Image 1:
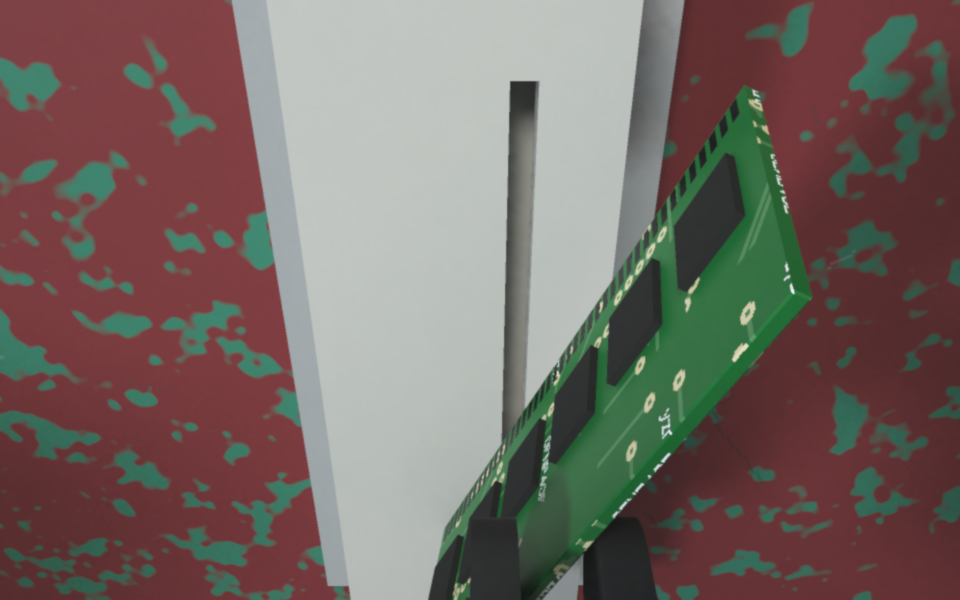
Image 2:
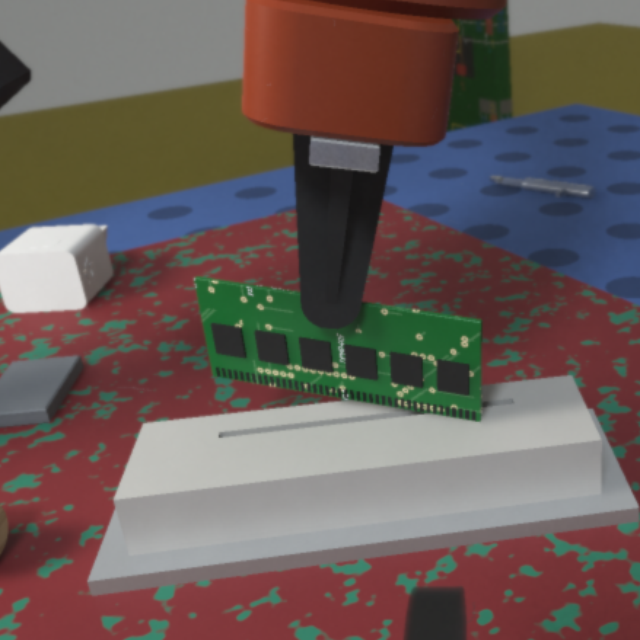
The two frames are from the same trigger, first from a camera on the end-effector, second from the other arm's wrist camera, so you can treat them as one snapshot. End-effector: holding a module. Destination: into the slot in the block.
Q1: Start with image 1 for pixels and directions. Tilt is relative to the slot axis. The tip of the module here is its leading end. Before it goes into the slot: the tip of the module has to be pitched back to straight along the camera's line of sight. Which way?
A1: Away from the lens

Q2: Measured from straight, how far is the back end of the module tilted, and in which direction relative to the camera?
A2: 2°, away from the camera

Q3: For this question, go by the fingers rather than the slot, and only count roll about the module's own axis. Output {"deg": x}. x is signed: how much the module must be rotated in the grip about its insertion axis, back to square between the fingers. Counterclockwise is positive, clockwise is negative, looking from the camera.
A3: {"deg": 23}

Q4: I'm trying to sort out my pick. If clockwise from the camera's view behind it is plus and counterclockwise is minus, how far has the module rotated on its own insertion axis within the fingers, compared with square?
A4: 23°

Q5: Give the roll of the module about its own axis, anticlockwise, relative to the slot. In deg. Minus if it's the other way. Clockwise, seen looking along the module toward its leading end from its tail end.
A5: -23

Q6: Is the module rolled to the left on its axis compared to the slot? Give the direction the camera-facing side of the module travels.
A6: No

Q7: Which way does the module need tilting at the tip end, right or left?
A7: Left

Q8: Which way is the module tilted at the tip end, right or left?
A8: Right

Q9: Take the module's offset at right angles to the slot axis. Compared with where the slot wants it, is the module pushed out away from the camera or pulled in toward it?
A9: Pulled in

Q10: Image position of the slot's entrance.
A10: (514, 377)

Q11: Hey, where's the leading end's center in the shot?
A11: (565, 358)

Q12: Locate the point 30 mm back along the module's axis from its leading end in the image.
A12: (547, 546)

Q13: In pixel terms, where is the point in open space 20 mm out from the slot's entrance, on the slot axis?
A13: (520, 483)

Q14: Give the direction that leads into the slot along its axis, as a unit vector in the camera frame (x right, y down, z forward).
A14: [-0.01, -0.58, 0.81]

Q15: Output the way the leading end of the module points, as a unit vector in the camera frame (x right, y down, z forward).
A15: [0.14, -0.61, 0.78]

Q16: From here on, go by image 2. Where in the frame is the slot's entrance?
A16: (369, 417)

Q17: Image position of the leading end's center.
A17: (344, 397)

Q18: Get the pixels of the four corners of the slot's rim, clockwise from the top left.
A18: (221, 432), (511, 398), (512, 403), (219, 437)

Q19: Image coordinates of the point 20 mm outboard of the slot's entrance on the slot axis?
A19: (361, 358)

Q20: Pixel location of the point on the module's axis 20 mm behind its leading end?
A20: (338, 343)

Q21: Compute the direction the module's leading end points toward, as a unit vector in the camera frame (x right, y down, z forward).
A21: [-0.03, 0.82, 0.57]

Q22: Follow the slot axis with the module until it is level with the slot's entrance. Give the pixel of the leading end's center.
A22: (346, 409)

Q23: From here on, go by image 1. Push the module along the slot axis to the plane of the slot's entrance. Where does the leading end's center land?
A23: (562, 338)
